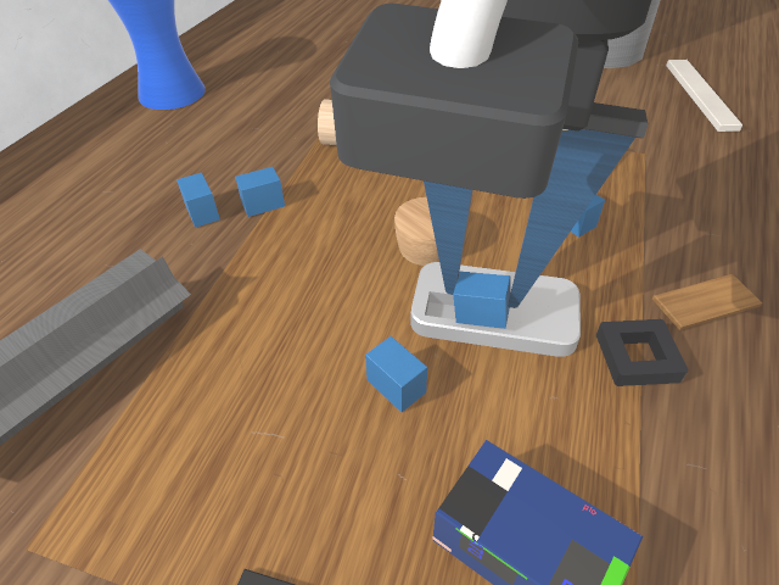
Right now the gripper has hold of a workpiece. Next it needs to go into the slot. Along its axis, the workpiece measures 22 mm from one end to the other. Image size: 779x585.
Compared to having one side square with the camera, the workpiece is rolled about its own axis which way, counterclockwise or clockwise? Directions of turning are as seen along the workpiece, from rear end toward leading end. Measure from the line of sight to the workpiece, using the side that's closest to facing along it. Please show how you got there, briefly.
Across its leading end, its midline runs from [459, 311] to [508, 316]
Square to the camera, that would run from [458, 315] to [508, 313]
So it's rolled about 12° clockwise
So: clockwise
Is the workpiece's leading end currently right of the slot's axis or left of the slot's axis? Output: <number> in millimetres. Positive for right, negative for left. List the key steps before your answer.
Leading end at [483, 314], slot at [451, 306]
Gap along the axis ≈ 3.2 mm
Pushed straight in, it lands at [482, 318]
Its miss has a component of 32.5 px right
Scale that way ≈ 1.93 px/mm
Offset = 32.5 / 1.93 = 16.8 mm
So: 16.8
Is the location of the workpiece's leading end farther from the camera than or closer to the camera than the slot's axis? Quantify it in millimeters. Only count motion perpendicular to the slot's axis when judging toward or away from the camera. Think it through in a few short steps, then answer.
Leading end at [483, 314], slot at [451, 306]
Gap along the axis ≈ 3.2 mm
Pushed straight in, it lands at [482, 318]
Its miss has a component of 7.7 px closer to the camera
Scale that way ≈ 1.44 px/mm
Offset = 7.7 / 1.44 = 5.3 mm
So: closer, 5.3 mm
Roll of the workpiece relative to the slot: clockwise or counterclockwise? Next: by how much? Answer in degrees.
clockwise, 4°
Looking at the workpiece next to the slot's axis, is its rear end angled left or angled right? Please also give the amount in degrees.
left, 8°
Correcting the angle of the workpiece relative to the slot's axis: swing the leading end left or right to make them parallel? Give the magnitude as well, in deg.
left, 8°
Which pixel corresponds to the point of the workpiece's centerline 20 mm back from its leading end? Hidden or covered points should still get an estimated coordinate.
[482, 287]
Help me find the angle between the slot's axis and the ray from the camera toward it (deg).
42°
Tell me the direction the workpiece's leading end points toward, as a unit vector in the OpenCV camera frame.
[0.15, 0.69, 0.71]
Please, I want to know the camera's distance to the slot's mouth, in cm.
30.8 cm
